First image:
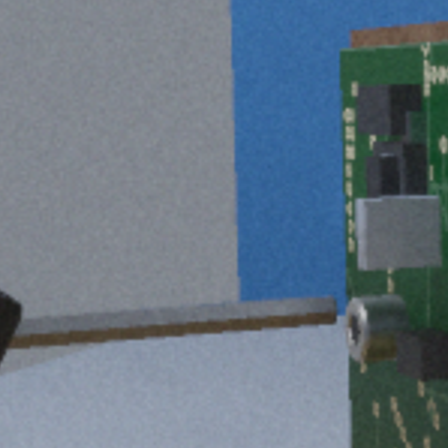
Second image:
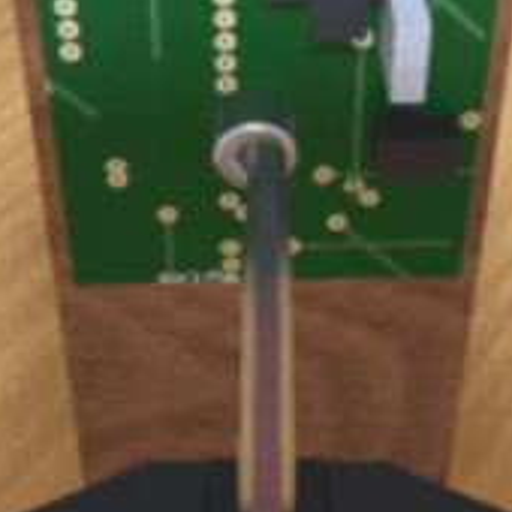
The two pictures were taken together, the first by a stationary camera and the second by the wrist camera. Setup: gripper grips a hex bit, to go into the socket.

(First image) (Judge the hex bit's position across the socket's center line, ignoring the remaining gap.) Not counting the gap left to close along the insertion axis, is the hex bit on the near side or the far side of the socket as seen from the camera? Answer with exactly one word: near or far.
near
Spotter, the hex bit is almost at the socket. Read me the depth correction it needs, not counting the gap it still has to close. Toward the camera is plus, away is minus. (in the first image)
-1 mm
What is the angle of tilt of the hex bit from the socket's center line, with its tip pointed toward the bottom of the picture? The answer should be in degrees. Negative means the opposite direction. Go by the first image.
0
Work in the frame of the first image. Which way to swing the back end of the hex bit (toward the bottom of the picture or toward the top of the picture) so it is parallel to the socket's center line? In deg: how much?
0°
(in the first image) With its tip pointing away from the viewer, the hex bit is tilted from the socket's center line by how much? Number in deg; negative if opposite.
-2
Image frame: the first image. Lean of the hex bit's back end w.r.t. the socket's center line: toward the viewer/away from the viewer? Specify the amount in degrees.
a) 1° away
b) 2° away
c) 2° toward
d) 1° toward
b
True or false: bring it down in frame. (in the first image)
True
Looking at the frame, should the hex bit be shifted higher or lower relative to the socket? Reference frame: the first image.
Lower
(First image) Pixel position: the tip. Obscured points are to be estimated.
x=333, y=309
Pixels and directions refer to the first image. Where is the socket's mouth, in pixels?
x=353, y=330
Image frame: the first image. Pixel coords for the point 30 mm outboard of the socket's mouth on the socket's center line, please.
x=68, y=350
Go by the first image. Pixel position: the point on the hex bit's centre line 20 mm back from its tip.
x=143, y=323
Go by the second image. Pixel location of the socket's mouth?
x=255, y=160
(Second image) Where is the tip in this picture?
x=267, y=154
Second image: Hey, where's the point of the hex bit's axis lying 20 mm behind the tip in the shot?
x=267, y=338
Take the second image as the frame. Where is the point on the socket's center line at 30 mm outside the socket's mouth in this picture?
x=268, y=449
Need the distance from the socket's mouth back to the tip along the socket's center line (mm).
2
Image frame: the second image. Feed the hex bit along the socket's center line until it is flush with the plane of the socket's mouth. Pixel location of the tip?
x=265, y=136
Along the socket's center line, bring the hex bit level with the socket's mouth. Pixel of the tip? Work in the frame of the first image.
x=355, y=307
